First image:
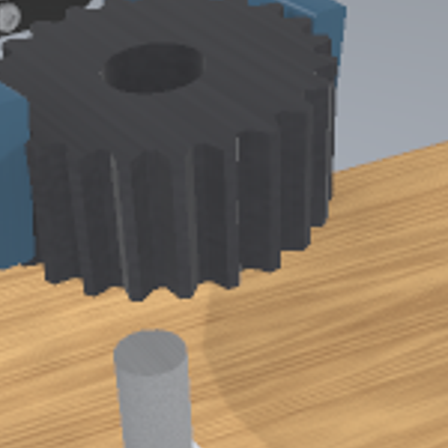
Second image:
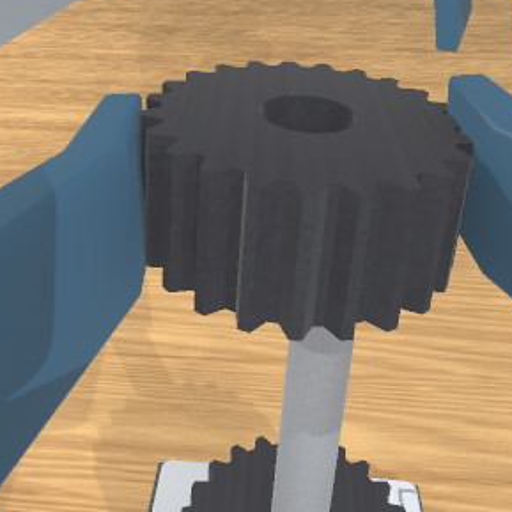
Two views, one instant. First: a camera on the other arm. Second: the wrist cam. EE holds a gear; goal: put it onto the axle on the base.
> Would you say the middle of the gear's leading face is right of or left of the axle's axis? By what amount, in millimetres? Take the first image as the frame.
3.6 mm right
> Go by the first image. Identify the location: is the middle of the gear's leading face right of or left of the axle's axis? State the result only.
right
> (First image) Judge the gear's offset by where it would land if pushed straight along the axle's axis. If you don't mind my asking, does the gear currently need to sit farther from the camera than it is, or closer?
closer
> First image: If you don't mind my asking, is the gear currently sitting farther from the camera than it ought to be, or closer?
farther
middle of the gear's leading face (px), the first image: [163, 201]
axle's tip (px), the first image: [150, 352]
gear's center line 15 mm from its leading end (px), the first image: [156, 103]
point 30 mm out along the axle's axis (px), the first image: [134, 175]
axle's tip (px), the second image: [322, 330]
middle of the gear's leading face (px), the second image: [295, 233]
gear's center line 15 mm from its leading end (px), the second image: [304, 145]
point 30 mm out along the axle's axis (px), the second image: [341, 174]
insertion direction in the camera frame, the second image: [-0.07, 0.93, 0.35]
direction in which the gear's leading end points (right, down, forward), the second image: [-0.07, 0.93, 0.35]
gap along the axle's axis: 21.5 mm
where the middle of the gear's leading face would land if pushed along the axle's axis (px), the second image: [284, 345]
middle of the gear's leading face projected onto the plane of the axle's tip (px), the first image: [171, 322]
